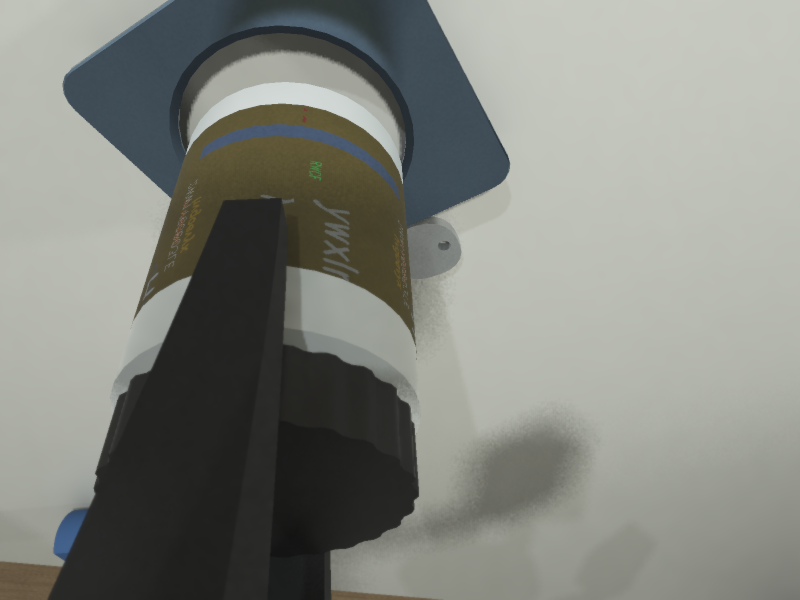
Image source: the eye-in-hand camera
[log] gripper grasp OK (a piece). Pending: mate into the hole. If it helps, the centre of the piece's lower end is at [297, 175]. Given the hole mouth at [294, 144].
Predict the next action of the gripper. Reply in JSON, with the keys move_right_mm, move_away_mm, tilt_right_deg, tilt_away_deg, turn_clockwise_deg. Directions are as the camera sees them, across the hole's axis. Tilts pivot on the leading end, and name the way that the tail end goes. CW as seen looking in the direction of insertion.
{"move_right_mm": -1.5, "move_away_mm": -1.4, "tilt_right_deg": 0, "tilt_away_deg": 0, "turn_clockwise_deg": 0}
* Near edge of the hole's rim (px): [306, 37]
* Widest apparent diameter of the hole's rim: 230 px
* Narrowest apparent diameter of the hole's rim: 190 px
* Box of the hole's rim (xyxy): [178, 35, 405, 228]
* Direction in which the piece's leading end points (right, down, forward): [-0.04, -0.74, 0.67]
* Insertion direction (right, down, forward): [-0.04, -0.74, 0.67]
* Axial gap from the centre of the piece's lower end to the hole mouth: 10.2 mm
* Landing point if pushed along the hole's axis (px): [300, 150]
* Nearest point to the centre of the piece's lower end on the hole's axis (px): [291, 169]
